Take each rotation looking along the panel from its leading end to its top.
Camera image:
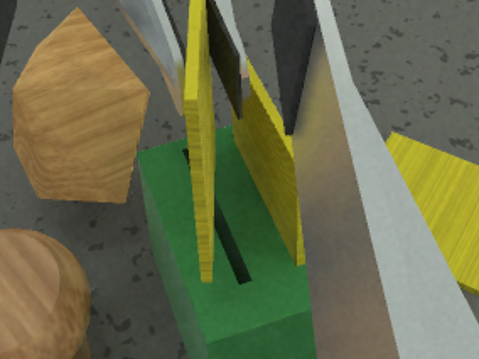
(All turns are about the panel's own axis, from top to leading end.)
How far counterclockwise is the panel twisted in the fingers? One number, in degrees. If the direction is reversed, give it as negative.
17
